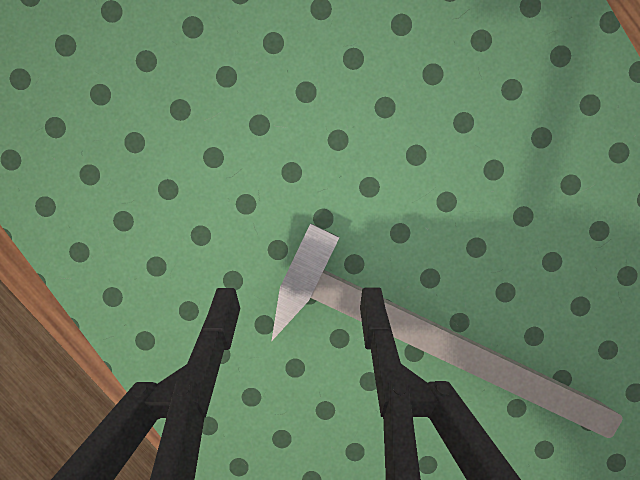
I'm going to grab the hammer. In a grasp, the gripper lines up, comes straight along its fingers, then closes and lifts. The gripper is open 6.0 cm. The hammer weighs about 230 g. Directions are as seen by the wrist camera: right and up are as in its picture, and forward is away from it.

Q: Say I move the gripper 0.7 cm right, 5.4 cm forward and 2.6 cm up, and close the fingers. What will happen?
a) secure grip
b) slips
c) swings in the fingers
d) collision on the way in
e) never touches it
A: a

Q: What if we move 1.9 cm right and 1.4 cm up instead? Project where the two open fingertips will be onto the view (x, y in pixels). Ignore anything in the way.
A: (277, 270) and (400, 269)

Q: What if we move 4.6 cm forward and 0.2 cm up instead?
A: (257, 281) and (351, 281)

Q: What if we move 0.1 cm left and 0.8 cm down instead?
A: (237, 315) and (359, 315)

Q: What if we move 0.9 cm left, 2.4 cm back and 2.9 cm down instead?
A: (201, 381) and (347, 380)

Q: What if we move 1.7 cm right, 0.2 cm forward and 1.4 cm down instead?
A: (272, 325) and (393, 324)

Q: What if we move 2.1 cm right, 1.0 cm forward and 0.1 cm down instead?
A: (283, 297) and (397, 297)

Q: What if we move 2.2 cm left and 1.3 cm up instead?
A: (193, 272) and (315, 271)

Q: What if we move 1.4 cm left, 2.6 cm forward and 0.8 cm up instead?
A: (226, 275) and (331, 275)
